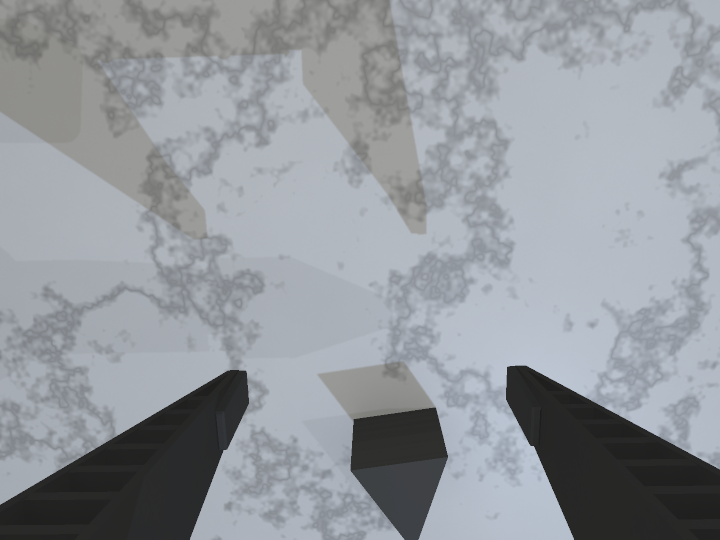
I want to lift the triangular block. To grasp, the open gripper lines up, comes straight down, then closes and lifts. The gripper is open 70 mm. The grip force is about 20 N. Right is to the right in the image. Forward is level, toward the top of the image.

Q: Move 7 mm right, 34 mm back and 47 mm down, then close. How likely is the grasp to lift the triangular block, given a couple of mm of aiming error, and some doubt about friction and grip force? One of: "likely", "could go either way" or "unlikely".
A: could go either way
